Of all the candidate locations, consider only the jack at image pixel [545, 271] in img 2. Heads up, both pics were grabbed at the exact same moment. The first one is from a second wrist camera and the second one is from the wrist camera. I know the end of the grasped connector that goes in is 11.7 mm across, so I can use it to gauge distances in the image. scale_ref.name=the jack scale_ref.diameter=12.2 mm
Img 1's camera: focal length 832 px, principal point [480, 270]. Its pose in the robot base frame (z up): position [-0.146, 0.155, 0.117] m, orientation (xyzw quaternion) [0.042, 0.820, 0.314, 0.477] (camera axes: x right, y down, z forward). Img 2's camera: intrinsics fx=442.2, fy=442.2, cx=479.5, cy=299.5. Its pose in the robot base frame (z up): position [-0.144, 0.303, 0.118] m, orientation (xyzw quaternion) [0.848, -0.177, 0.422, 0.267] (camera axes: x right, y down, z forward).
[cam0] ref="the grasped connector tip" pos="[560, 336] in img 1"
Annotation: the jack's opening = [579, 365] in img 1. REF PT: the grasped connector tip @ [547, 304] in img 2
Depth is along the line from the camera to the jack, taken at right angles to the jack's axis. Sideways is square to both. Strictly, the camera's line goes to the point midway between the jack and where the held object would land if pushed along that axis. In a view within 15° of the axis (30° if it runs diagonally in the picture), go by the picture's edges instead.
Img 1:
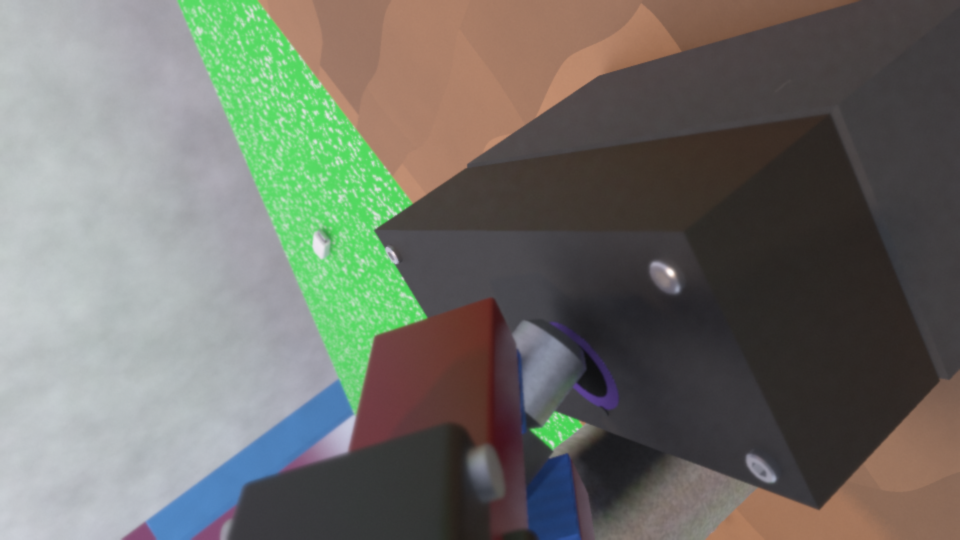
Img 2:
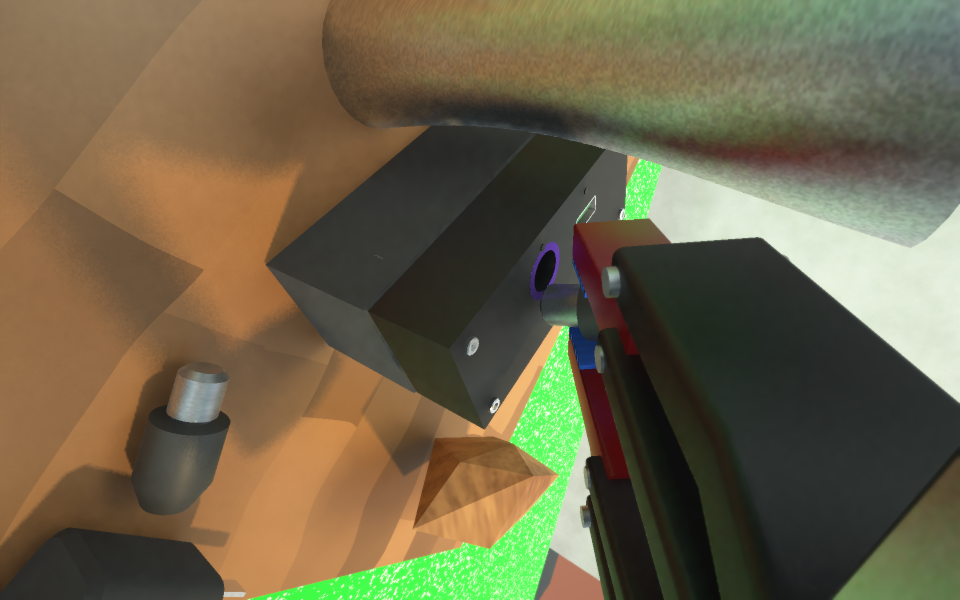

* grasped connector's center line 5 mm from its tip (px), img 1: [540, 363]
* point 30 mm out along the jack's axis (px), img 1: [429, 490]
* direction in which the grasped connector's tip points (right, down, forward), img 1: [0.62, -0.77, 0.17]
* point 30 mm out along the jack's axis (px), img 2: [654, 304]
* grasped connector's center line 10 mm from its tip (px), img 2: [579, 305]
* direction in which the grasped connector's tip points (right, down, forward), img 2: [-0.76, -0.04, 0.65]
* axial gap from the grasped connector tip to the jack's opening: 0.0023 m
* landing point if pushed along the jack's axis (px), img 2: [540, 301]
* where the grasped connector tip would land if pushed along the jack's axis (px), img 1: [572, 326]

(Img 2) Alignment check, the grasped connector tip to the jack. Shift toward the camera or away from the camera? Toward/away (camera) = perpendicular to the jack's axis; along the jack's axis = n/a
toward

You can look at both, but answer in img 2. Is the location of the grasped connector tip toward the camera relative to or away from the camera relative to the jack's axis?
away

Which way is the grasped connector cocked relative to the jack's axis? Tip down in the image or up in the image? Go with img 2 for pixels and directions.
down

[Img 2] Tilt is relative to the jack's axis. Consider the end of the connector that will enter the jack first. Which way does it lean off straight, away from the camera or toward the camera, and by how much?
Away from the camera, 11°

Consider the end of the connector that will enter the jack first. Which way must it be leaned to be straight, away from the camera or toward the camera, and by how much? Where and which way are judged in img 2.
Toward the camera, 11°
